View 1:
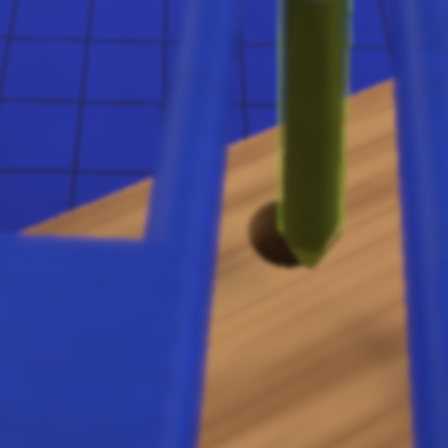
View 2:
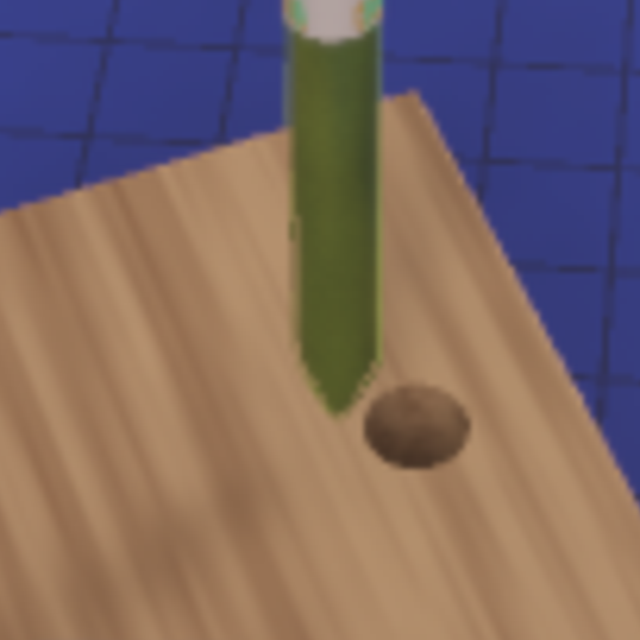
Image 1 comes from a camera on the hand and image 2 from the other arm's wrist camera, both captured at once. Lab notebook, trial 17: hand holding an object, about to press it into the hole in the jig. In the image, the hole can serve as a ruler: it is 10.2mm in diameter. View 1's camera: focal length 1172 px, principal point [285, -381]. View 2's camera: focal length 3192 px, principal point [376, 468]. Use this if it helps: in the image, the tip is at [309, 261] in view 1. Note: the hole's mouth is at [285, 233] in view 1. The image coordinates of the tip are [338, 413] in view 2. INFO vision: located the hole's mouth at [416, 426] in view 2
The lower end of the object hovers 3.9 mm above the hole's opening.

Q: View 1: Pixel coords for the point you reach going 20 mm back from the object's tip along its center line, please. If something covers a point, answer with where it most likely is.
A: [312, 149]
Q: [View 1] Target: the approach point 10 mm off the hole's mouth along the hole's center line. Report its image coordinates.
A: [294, 180]
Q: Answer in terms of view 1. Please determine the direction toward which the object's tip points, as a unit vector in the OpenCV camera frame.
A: [-0.01, 0.91, 0.42]
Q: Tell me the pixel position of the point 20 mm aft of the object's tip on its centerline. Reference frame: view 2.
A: [336, 254]
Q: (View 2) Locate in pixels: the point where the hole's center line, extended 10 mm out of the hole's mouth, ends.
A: [415, 358]
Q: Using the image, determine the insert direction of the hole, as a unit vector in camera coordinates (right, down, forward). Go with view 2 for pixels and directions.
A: [0.02, 0.60, 0.80]
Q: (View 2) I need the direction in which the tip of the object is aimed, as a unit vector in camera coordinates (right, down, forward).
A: [0.00, 0.68, 0.73]
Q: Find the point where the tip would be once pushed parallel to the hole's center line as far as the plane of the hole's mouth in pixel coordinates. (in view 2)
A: [340, 439]
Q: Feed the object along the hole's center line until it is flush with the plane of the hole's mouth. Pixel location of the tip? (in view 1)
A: [306, 282]
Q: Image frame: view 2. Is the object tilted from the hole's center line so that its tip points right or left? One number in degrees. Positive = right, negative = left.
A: -1
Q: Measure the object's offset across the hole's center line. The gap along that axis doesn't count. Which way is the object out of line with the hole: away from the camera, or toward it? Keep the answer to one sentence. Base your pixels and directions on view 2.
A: It is out of line toward the camera.
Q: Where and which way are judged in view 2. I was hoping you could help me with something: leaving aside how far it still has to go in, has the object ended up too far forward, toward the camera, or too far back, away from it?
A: forward
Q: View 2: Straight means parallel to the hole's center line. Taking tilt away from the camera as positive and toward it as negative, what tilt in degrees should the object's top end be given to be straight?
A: -6°
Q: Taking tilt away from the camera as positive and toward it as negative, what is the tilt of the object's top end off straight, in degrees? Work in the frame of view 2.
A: +6°
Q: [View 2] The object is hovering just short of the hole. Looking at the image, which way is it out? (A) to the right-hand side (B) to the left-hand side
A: B
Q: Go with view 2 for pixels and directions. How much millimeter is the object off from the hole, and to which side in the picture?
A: 7.2 mm to the left
